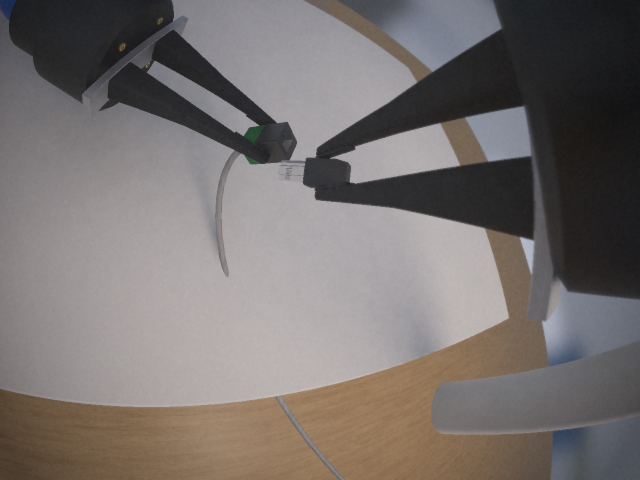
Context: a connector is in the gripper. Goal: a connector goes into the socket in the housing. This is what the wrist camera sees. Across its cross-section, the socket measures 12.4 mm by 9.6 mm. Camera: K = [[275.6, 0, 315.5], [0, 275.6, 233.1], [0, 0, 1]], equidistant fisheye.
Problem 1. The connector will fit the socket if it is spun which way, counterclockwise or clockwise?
clockwise
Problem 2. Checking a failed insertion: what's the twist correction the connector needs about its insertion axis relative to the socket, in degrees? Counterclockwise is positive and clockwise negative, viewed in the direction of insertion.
-31°
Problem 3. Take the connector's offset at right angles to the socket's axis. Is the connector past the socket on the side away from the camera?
No
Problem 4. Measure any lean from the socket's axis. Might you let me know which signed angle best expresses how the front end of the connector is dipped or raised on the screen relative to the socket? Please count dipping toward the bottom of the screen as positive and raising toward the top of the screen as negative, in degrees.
-5°
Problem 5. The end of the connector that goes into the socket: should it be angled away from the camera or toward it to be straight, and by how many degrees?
Away from the camera, 4°
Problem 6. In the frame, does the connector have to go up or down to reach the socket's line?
It has to go up in the frame.
